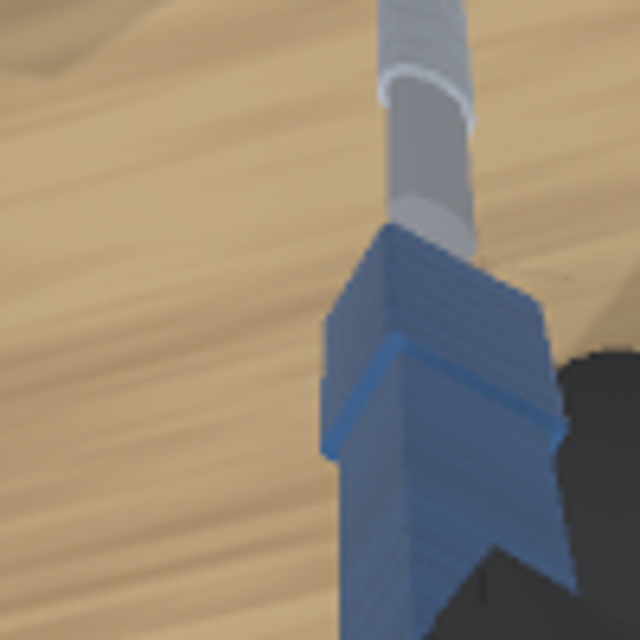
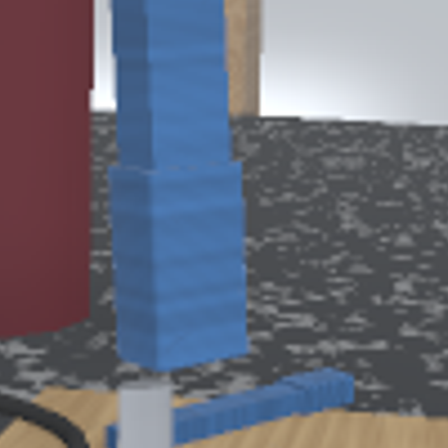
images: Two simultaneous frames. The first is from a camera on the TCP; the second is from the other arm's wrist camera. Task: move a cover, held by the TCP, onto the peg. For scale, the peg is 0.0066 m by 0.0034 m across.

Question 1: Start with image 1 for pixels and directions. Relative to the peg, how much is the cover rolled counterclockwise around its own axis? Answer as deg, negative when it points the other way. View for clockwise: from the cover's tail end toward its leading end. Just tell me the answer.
4.4
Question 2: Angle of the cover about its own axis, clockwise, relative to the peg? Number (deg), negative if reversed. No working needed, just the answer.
-4.4
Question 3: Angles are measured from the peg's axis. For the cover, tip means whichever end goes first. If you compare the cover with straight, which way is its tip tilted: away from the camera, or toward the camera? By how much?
Away from the camera, 4.4 degrees
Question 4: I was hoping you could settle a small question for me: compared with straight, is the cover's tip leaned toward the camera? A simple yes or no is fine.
No
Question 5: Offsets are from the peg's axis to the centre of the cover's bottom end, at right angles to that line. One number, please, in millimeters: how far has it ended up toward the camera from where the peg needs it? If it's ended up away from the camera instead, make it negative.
-4.4 mm
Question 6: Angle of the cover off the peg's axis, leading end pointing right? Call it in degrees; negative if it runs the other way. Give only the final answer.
-0.9
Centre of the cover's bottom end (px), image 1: (432, 315)
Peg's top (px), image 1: (432, 229)
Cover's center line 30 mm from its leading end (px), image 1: (449, 506)
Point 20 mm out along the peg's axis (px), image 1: (438, 361)
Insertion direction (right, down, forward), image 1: [-0.01, -0.41, 0.91]
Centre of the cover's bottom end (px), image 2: (182, 357)
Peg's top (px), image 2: (145, 383)
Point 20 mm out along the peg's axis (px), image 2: (148, 202)
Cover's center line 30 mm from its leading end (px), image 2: (170, 75)
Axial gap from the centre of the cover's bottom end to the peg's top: 3.6 mm
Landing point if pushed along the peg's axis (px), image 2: (182, 390)
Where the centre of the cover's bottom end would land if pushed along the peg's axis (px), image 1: (431, 292)
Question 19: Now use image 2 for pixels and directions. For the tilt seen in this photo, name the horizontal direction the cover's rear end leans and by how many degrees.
Left, 3.7°
